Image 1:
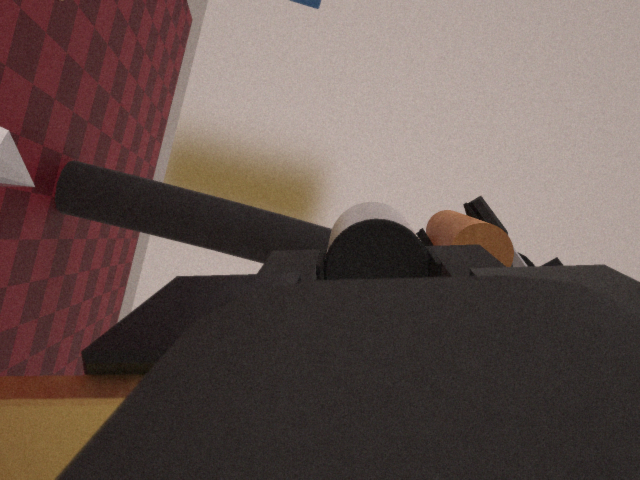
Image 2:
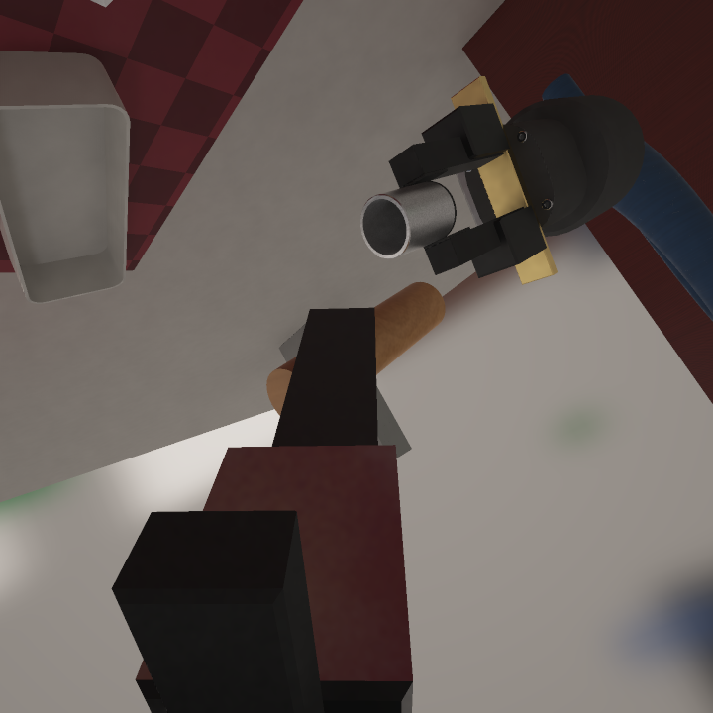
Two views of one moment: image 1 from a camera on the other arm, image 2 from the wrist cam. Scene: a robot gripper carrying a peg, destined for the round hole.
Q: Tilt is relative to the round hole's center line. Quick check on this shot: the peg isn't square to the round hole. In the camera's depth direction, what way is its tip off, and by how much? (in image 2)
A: Away from the camera, 5°
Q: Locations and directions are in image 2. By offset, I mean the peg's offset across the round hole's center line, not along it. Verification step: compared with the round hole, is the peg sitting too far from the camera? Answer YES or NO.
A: NO
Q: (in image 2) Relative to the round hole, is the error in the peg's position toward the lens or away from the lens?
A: Toward the lens
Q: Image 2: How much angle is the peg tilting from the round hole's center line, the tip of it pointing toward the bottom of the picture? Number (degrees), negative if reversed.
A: -3
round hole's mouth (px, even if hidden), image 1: x=371, y=243
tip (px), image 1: x=481, y=253
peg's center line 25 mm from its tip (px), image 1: x=466, y=243
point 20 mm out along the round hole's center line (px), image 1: x=368, y=230
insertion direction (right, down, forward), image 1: [-0.06, 0.20, -0.98]
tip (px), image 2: x=422, y=305
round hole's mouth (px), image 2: x=384, y=227
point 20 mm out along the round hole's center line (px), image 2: x=348, y=239
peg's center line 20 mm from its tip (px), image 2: x=395, y=325
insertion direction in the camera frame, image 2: [0.66, -0.39, 0.65]
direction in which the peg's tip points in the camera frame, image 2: [0.57, -0.42, 0.71]
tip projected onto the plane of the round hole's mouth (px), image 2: x=426, y=303
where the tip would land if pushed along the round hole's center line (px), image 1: x=483, y=255
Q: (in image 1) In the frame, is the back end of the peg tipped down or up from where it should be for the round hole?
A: down
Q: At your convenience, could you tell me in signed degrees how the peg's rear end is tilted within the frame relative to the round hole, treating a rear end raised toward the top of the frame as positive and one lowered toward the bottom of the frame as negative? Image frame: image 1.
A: -5°
